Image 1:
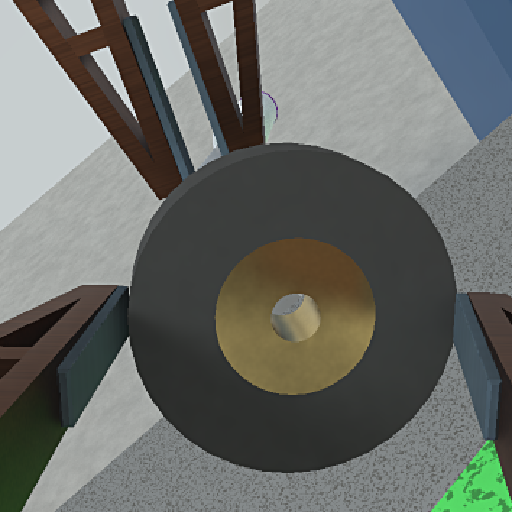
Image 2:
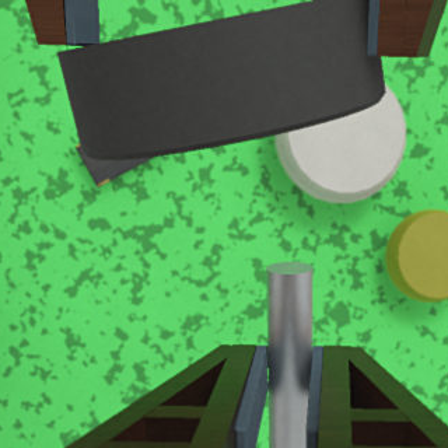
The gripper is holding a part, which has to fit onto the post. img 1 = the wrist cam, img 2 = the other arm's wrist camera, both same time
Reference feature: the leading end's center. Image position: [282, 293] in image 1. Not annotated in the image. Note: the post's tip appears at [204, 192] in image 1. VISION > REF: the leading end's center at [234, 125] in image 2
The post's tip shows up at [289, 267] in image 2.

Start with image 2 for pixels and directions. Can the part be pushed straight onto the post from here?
Not yet. Tilt the part's rear end 10° right, pivoting on its leading end. Shift the part 7.1 mm right and 15.5 mm to the near side. Then guide it straight on.
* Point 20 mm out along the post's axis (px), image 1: [186, 218]
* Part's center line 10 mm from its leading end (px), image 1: [291, 310]
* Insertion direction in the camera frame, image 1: [0.05, -0.28, 0.96]
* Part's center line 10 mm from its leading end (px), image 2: [219, 50]
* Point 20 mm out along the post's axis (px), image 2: [288, 107]
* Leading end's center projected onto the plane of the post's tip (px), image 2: [237, 239]
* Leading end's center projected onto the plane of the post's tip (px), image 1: [285, 265]

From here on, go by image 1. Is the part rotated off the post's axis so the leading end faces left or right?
Left

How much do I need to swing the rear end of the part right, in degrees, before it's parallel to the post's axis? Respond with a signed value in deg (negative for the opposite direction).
-9
